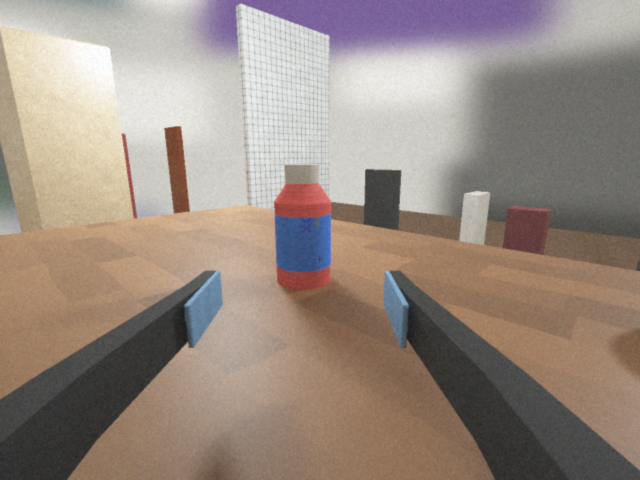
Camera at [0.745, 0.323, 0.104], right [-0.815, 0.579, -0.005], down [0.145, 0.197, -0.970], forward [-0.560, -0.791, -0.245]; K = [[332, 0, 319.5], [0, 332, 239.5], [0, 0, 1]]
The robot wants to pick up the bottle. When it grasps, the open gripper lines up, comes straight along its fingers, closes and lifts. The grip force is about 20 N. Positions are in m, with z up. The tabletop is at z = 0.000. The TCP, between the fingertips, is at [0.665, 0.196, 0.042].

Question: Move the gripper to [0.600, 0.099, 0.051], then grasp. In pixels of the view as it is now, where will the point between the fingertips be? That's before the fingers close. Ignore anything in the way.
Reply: [306, 221]

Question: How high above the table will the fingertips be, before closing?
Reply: 0.051 m

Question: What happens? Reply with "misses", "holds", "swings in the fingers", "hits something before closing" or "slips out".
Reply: holds
